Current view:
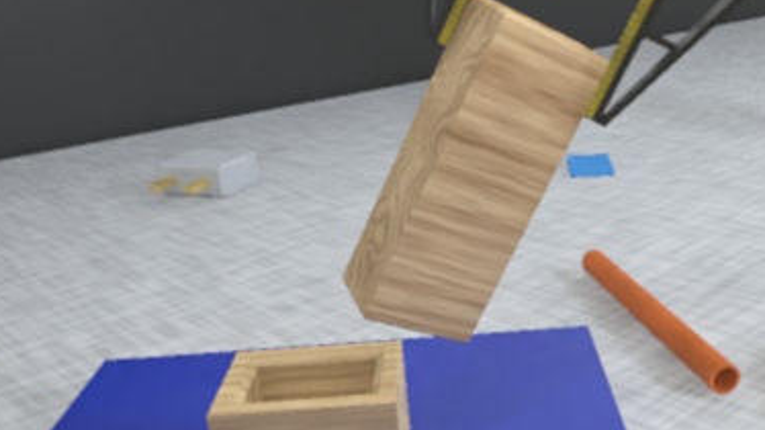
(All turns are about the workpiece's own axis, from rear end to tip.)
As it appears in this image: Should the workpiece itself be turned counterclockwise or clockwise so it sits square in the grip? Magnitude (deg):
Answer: 29.1° clockwise

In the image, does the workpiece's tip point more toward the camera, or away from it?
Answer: away

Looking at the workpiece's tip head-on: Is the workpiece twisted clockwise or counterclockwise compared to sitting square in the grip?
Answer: clockwise
